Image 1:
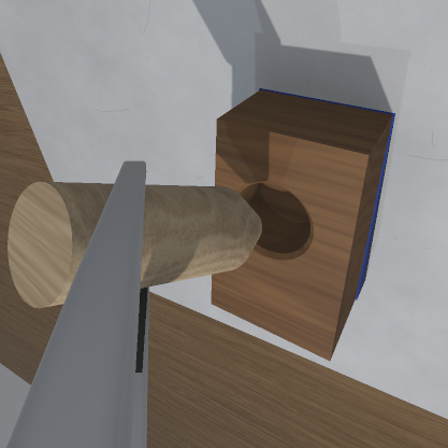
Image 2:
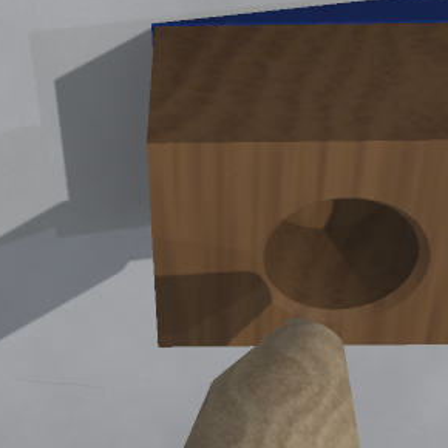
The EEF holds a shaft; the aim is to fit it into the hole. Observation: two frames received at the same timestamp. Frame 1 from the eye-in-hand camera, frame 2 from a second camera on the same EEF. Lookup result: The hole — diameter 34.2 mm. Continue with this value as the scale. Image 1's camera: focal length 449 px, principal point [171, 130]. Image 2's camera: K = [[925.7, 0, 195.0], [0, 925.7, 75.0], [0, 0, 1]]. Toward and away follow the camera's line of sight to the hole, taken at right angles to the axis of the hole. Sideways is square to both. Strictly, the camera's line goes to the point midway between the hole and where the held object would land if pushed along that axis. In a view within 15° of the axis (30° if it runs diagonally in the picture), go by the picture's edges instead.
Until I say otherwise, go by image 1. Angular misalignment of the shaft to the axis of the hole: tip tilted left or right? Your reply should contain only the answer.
Right
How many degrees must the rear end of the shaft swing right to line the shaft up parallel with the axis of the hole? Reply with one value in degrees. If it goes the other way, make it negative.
22
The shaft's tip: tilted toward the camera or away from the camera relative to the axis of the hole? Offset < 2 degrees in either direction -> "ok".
Away
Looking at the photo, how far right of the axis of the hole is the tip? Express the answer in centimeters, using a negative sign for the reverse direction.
-0.52
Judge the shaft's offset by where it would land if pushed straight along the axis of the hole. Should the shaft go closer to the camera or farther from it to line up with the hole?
Farther
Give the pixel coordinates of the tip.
[248, 226]
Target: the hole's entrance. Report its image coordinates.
[269, 221]
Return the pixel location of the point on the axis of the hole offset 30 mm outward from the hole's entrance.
[237, 260]
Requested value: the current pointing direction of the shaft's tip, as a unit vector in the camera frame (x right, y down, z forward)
[0.69, 0.11, 0.72]
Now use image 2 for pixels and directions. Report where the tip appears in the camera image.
[313, 336]
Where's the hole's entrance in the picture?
[342, 263]
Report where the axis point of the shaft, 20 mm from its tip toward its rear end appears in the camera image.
[279, 427]
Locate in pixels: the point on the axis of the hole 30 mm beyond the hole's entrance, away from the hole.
[362, 377]
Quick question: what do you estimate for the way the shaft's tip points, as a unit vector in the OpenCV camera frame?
[0.40, -0.69, 0.61]
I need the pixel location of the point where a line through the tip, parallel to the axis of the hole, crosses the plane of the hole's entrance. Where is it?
[304, 268]
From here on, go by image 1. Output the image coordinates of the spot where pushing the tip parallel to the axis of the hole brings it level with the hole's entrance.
[267, 203]
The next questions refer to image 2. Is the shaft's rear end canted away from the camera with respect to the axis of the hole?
Yes
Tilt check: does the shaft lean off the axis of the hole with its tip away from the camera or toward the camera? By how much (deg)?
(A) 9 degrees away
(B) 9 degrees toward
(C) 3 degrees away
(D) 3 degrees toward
B
